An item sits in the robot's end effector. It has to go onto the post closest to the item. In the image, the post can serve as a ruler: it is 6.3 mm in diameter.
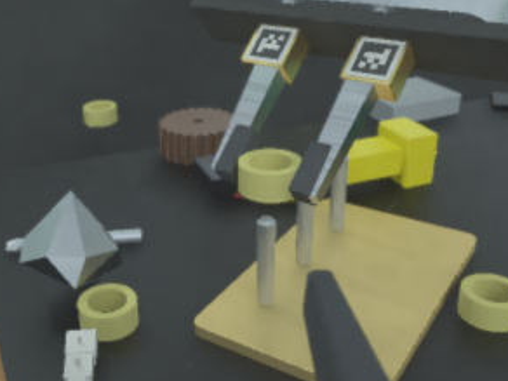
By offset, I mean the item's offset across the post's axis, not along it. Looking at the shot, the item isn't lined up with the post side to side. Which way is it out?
Right
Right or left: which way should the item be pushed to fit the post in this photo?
It should be pushed to the left.
